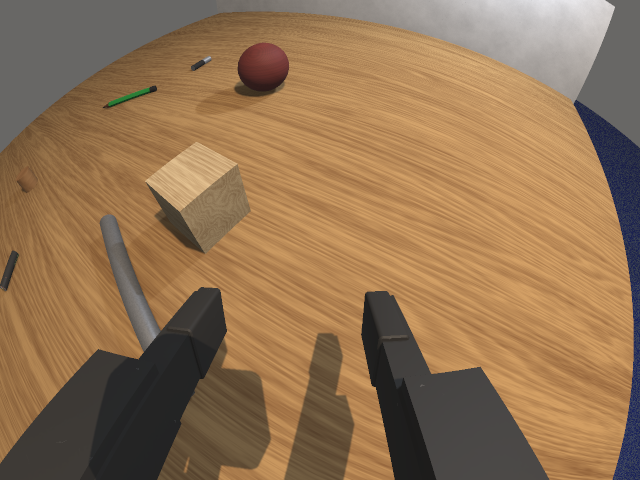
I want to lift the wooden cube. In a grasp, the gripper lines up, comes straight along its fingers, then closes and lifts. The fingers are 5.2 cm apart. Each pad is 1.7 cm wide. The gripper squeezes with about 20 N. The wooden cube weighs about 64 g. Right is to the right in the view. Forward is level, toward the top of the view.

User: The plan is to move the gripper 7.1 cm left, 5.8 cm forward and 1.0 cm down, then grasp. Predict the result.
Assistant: The fingers miss it, and close on air.
